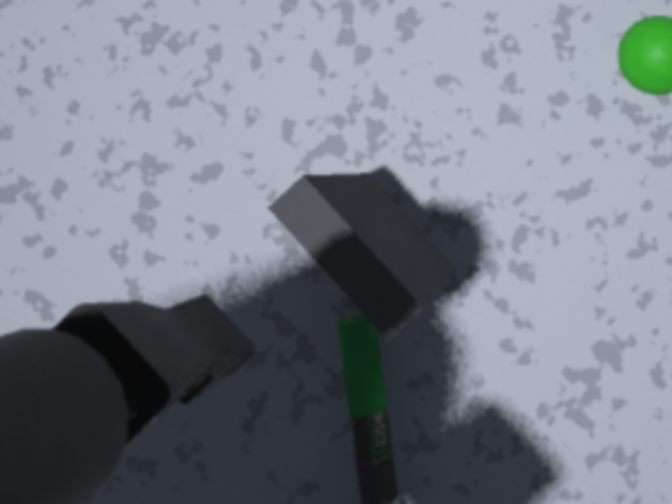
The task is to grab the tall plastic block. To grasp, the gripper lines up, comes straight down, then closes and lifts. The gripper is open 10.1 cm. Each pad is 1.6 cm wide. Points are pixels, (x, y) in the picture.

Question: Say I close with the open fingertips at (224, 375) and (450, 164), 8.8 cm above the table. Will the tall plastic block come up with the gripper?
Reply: No
